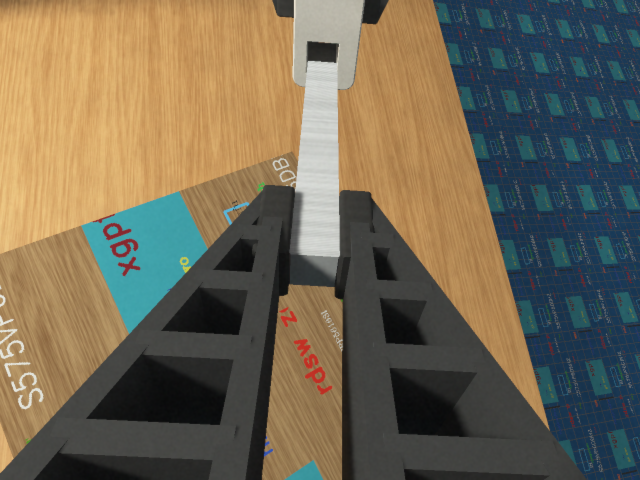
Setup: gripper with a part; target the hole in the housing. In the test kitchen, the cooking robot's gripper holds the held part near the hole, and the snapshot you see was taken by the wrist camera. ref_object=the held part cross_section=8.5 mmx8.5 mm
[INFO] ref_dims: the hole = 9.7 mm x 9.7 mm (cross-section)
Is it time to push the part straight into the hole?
Yes. It's lined up and straight, so guide it straight in.
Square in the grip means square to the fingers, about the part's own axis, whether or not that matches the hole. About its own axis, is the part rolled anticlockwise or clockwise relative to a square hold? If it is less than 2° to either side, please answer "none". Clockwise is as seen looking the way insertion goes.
none
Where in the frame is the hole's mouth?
[322, 58]
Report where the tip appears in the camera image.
[321, 75]
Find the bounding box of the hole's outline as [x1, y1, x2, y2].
[306, 41, 339, 74]
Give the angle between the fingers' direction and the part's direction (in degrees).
0°
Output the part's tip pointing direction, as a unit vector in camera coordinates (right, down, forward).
[0.02, -0.72, 0.69]
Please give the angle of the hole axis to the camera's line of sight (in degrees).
23°
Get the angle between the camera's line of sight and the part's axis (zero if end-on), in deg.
25°
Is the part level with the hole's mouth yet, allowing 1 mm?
No
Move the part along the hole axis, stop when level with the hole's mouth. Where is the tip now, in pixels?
[322, 59]
